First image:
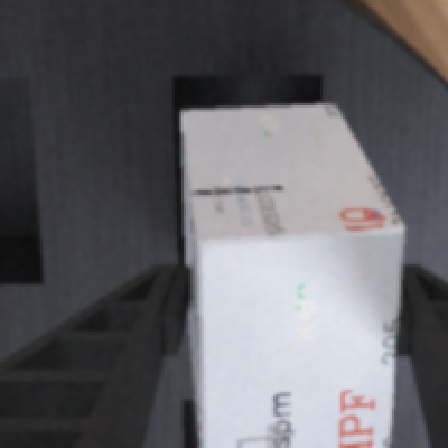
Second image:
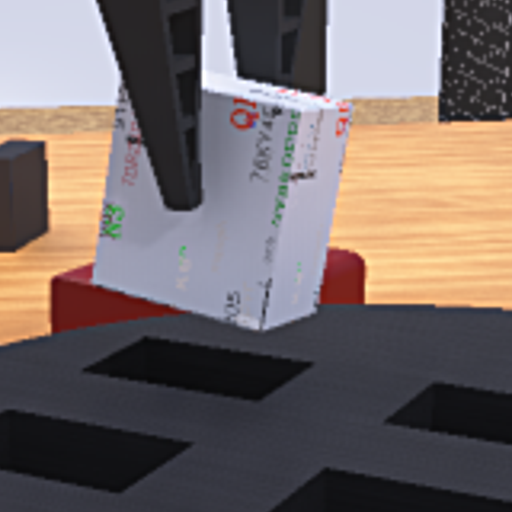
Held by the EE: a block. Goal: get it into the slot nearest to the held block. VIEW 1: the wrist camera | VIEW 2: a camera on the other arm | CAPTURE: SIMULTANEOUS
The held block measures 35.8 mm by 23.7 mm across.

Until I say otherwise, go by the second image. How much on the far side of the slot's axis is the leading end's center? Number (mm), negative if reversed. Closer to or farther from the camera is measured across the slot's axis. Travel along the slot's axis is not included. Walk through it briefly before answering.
The second image: leading end at [204, 299], slot at [198, 367]
The first image: leading end at [258, 210], slot at [248, 181]
Let g be the gap along the axis, d the offset away from the second image's camera, and s the offset to the right in the second image
s ≈ 1.1 mm
In the second image it looks 12.6 mm out along the axis: 0.95 g + 0.31 d = 12.6
In the first image it looks 1.6 mm across the axis (right is positive): 0.88 d + 0.47 s = 1.6
Solving: g = 12.9 mm, d = 1.2 mm
Answer: 1.2
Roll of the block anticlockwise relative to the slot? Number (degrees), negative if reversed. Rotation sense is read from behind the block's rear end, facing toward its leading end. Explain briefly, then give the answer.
Across its leading end, its midline runs from [124, 277] to [287, 323]
Matched to the slot, that would run from [124, 277] to [287, 323]
So it's rolled about 0°
Answer: 0
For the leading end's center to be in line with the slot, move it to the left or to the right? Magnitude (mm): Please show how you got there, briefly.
Leading end at [204, 299], slot at [198, 367]
Gap along the axis ≈ 12.9 mm
Pushed straight in, it lands at [204, 365]
Its miss has a component of 5.7 px to the right
Scale that way ≈ 5.26 px/mm
Offset = 5.7 / 5.26 = 1.1 mm
Answer: 1.1 mm left
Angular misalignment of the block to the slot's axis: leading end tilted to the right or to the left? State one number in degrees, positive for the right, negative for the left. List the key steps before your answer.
Leading end at [204, 299]
30 mm back along its center line: [230, 141]
If it were straight, that would be at [204, 140]
The difference has a component of 26.1 px to the right
At about 5.5 px/mm, that's 26.1 / 5.5 = 4.7 mm
Its rear end leans asin(4.7 / 30) = 9° that way, so its leading end points to the left
Answer: -9
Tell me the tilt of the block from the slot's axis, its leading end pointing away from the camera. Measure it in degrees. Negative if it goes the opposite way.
-2
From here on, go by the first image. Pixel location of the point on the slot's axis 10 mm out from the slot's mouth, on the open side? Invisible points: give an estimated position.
[248, 201]
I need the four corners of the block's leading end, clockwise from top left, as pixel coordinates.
[184, 112], [331, 105], [325, 297], [190, 307]
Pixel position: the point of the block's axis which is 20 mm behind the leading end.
[276, 277]
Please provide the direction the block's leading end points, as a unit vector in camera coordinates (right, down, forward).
[-0.15, -0.36, 0.92]
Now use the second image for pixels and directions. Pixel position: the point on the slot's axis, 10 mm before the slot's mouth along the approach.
[198, 316]
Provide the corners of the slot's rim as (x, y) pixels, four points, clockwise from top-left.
[78, 371], [145, 336], [317, 363], [258, 402]
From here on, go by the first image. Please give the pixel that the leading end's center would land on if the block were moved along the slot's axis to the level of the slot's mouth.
[257, 183]
